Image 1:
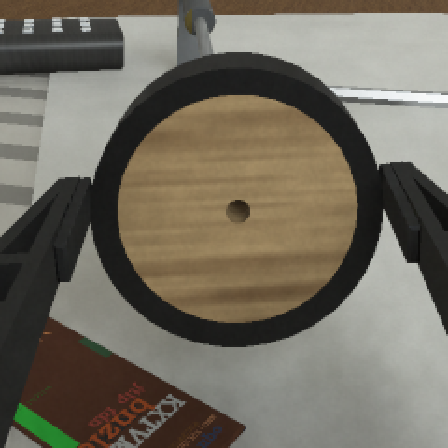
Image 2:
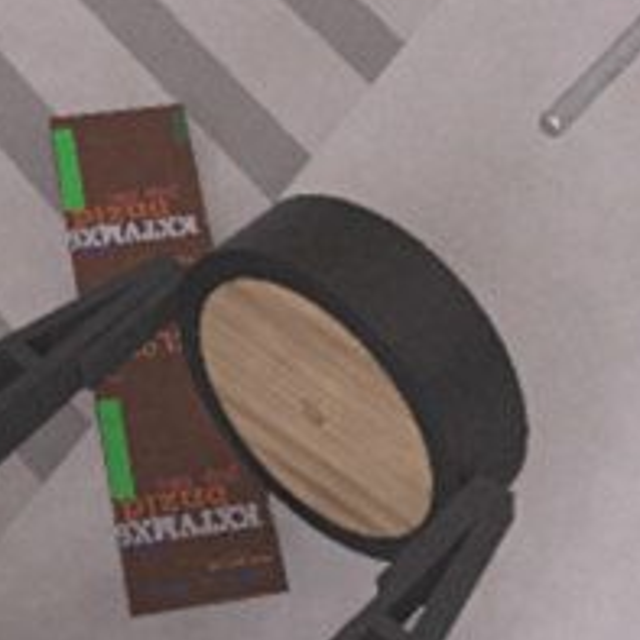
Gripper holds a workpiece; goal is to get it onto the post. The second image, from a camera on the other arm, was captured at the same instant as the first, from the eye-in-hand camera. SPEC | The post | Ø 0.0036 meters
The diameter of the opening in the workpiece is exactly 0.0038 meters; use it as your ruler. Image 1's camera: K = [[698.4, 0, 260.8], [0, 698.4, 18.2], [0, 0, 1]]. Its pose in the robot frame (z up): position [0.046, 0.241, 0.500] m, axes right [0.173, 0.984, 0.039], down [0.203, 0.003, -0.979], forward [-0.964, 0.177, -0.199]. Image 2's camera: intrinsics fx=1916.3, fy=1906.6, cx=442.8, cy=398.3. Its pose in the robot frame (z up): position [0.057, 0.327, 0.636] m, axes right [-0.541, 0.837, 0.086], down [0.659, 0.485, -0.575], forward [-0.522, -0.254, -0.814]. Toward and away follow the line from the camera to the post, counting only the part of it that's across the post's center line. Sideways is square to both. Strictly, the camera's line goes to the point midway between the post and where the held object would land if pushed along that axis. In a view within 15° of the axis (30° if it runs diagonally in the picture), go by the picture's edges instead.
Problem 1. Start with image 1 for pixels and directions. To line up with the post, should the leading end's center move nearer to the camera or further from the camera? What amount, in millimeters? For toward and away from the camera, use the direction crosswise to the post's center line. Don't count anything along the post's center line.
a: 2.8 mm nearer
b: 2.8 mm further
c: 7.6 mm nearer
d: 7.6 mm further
c
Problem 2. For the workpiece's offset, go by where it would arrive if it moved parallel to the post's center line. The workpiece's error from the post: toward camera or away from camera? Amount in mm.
Away from camera, 7.6 mm.
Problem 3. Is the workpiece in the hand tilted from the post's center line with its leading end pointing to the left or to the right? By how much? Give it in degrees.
Right, 3.8°
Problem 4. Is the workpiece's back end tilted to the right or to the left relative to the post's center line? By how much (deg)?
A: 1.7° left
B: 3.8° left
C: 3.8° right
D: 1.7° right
B
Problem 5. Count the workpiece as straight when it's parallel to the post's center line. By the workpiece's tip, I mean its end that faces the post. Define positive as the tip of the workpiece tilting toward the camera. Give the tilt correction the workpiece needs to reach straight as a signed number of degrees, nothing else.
4.7
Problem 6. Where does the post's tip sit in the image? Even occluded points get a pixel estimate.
(211, 77)
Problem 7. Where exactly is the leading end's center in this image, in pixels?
(237, 179)
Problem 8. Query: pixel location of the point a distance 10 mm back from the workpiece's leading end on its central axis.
(237, 202)
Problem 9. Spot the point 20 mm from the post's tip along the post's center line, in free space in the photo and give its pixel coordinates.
(217, 106)
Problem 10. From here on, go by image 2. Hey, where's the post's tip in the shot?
(548, 127)
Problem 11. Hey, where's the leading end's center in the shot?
(387, 350)
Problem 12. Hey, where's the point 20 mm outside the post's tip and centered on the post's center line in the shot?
(459, 218)
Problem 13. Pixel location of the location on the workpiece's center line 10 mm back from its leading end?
(332, 395)
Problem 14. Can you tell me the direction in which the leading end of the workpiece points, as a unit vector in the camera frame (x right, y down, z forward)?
[0.64, -0.55, 0.54]
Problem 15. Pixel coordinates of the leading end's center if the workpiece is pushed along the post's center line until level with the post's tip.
(556, 174)
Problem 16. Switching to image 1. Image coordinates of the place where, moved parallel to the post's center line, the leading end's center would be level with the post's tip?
(221, 108)
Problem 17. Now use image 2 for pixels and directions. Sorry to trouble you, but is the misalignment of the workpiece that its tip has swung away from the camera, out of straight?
Yes
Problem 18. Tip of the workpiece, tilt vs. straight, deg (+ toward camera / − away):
-1.6°
